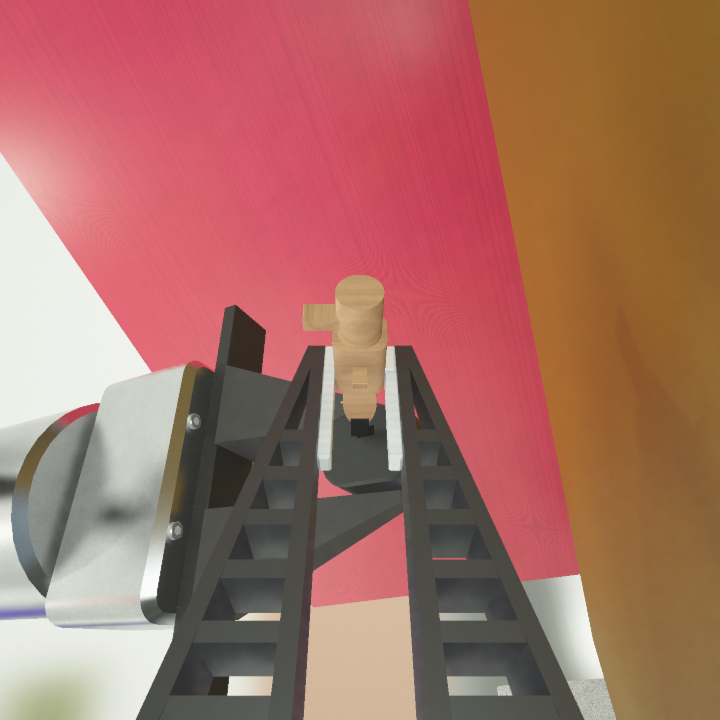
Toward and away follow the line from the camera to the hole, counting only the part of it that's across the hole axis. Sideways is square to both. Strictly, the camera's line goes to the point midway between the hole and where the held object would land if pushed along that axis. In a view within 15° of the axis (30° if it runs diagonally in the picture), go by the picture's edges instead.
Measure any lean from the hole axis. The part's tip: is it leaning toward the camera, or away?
away
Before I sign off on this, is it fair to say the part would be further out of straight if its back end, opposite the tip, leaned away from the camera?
No
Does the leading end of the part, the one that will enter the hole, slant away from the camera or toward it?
away
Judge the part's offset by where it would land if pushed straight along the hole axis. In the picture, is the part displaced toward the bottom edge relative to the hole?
Yes
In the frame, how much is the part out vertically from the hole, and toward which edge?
1 mm, toward the bottom edge
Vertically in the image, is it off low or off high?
Low
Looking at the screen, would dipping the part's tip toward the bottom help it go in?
No
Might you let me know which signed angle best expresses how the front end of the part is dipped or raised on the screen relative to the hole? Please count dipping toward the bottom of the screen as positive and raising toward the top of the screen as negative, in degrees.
+19°
